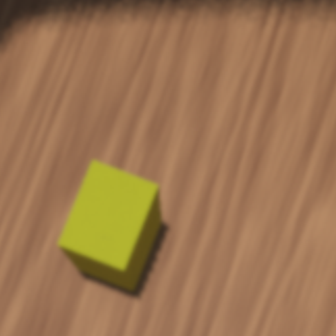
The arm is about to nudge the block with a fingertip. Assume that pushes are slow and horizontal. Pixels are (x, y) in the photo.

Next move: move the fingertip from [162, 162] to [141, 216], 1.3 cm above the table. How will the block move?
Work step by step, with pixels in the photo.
In the photo, it goes mostly down.
The center of mass is at [114, 231]. Projected to the push's height, it's at [116, 235].
The push's line passes right of the center of mass.
Pushing down, right of the center of mass, turns it clockwise.
Answer: It slides, and turns clockwise by about 25° (seen from above).
